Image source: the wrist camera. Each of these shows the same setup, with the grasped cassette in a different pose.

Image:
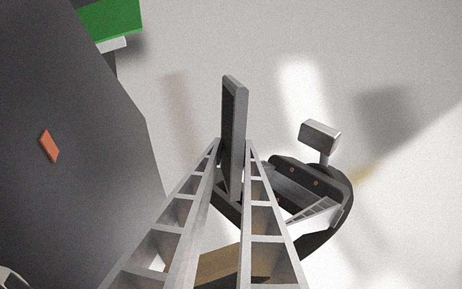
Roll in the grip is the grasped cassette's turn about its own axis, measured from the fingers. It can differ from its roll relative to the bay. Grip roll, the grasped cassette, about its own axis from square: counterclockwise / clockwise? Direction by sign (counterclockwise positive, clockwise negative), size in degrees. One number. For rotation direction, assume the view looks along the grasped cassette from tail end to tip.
18
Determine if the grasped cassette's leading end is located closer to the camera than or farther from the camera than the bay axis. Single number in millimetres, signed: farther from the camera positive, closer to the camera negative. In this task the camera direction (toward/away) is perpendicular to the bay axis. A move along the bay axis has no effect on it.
-5.0
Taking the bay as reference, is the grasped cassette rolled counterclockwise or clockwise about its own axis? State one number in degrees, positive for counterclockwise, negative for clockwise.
-28
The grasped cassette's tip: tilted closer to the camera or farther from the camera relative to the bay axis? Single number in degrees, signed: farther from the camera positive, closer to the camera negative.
0
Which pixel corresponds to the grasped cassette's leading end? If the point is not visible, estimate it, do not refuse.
(229, 185)

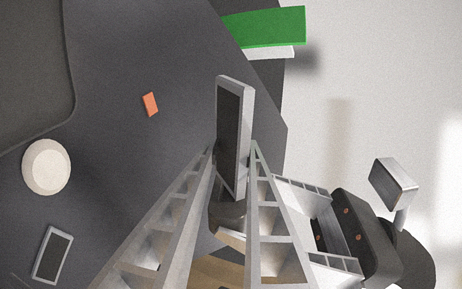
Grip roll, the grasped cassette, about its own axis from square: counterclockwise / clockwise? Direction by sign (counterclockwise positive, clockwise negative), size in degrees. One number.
32
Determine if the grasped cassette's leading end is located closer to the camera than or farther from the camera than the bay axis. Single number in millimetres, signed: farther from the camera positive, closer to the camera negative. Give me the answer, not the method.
-6.3
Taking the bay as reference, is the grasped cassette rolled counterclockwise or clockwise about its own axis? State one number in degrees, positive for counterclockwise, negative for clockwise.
32
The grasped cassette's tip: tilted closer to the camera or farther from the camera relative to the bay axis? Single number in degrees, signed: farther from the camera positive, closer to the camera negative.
3
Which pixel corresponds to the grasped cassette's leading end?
(228, 185)

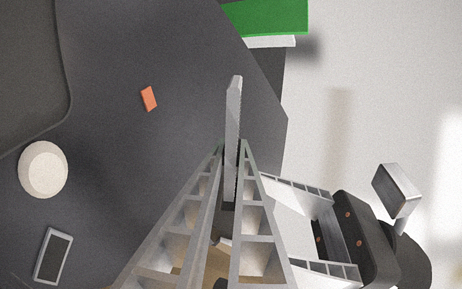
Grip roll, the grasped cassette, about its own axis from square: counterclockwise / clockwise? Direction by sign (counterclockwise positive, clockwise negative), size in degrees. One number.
0
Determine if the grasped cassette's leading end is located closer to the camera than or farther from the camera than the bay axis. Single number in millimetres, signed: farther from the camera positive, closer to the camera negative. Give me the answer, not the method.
0.0
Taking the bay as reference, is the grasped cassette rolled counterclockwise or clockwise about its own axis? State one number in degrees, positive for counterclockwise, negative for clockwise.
0
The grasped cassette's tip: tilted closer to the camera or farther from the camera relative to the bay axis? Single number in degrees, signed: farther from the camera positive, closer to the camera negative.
0
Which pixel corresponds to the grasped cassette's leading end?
(230, 185)

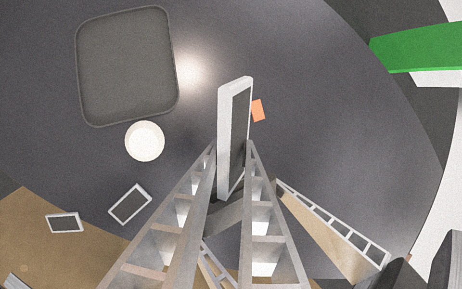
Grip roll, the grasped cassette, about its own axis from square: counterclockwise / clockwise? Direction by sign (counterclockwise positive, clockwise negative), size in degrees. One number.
-19
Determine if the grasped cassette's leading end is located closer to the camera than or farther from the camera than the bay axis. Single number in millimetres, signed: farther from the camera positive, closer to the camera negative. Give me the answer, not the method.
0.5
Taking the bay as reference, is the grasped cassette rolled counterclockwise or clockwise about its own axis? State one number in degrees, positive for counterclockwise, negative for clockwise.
27
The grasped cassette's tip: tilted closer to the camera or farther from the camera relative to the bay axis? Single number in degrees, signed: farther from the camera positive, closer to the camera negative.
10
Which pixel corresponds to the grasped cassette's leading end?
(232, 185)

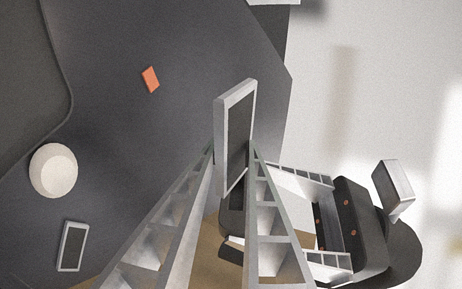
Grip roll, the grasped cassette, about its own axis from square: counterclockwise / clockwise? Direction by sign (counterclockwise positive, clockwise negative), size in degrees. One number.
-27
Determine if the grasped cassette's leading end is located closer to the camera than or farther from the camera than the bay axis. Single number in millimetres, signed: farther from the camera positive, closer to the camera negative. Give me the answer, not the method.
-1.6
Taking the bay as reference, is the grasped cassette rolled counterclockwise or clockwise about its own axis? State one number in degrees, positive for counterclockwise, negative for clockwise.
-27
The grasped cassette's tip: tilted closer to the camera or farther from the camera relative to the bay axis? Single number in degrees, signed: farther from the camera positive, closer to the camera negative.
-2
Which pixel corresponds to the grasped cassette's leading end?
(233, 182)

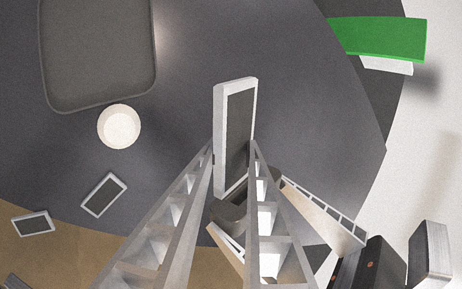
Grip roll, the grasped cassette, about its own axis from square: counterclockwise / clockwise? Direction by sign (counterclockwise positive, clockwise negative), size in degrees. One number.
-31
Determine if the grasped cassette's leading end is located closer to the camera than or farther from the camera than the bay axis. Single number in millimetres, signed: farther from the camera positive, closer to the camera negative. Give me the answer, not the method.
-6.2
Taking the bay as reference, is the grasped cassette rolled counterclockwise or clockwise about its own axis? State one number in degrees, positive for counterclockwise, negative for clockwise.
1
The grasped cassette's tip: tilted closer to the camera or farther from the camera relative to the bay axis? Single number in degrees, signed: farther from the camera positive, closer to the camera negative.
-1
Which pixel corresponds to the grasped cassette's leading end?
(232, 186)

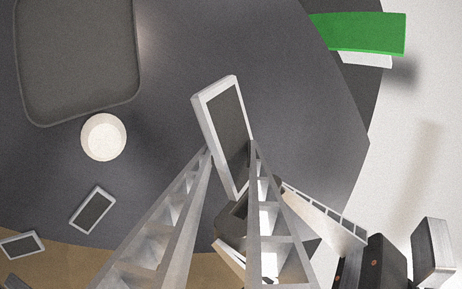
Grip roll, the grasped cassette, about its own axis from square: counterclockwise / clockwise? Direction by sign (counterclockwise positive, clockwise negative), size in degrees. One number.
-29
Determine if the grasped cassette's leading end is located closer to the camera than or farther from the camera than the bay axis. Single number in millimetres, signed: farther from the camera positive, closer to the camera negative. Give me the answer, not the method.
3.9
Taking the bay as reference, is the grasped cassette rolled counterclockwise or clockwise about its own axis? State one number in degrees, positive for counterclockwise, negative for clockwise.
-3
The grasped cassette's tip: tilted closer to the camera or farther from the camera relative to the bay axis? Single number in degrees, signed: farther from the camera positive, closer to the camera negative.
3
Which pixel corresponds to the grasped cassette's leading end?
(246, 184)

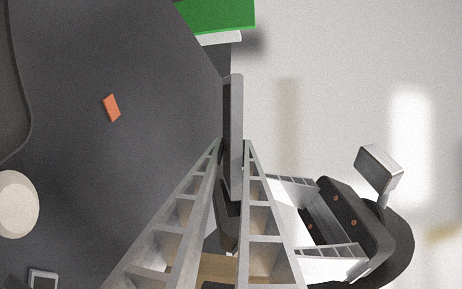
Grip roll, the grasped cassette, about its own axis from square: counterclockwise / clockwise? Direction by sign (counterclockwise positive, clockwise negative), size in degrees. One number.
14
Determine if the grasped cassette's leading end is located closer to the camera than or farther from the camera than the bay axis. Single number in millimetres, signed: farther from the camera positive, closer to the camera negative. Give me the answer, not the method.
0.0
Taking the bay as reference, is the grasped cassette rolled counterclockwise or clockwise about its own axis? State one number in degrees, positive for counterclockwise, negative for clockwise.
0
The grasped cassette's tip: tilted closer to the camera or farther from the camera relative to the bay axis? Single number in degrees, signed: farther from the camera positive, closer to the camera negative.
-15
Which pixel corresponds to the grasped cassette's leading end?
(231, 189)
